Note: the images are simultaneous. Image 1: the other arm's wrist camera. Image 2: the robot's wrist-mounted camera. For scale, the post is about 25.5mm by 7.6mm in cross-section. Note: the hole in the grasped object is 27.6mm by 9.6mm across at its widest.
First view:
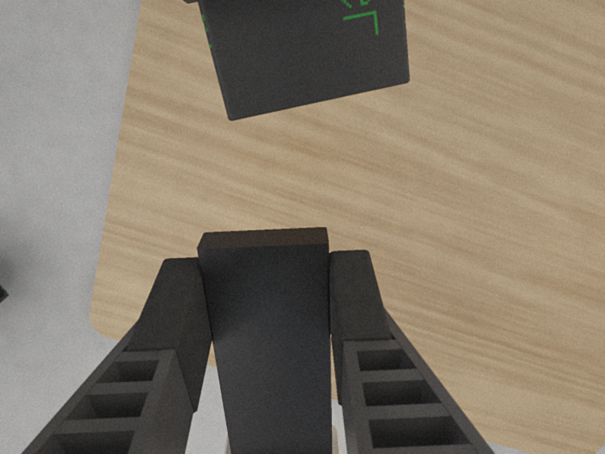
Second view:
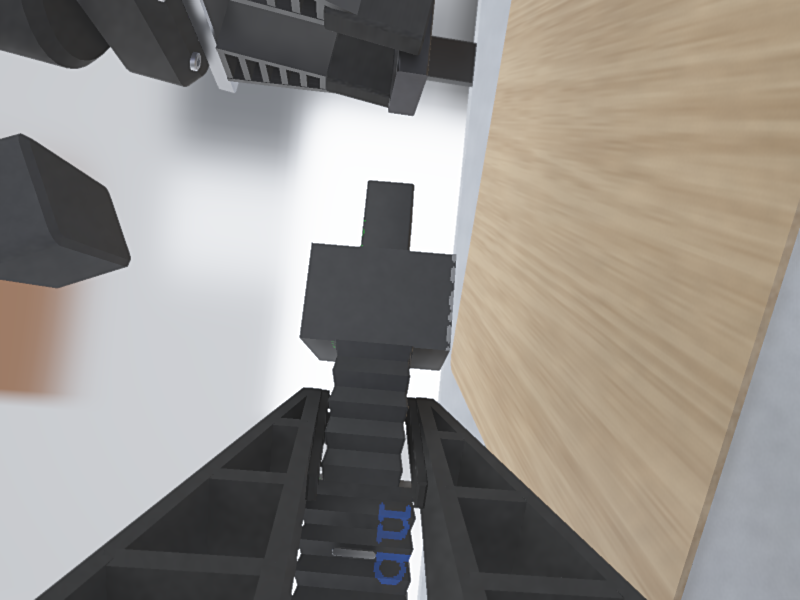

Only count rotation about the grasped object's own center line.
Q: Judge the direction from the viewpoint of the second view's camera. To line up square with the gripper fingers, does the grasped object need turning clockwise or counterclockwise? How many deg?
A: clockwise, 6 degrees
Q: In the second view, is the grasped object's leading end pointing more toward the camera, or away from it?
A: away
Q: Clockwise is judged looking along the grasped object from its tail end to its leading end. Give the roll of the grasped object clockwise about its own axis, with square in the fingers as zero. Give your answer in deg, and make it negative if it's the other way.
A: -6
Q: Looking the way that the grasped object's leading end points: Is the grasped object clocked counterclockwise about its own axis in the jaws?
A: yes
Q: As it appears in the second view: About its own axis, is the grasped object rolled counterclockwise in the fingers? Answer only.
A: yes
